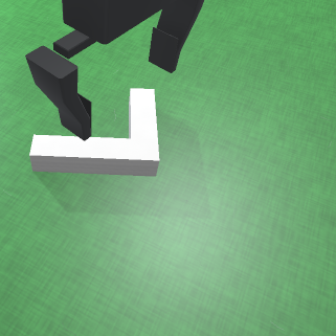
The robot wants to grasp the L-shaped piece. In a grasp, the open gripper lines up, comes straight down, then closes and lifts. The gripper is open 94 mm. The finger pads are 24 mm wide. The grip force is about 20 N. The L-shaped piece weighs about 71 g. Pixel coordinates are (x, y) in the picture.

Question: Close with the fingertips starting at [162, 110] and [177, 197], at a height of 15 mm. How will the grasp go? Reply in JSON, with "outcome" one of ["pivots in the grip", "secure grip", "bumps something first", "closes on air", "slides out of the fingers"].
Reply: {"outcome": "bumps something first"}
